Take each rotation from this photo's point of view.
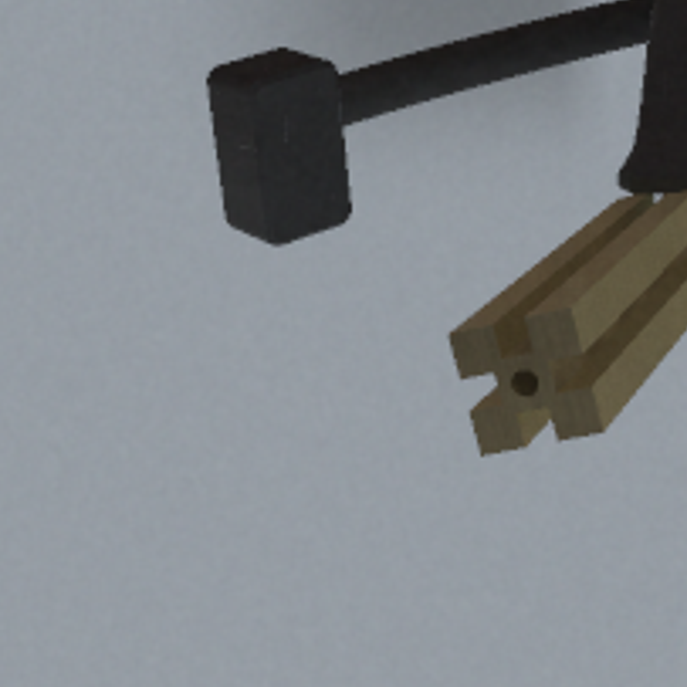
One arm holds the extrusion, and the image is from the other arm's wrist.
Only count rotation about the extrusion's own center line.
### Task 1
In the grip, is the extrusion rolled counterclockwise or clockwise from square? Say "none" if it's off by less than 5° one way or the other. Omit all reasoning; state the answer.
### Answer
counterclockwise

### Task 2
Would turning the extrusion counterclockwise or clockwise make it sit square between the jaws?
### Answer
clockwise
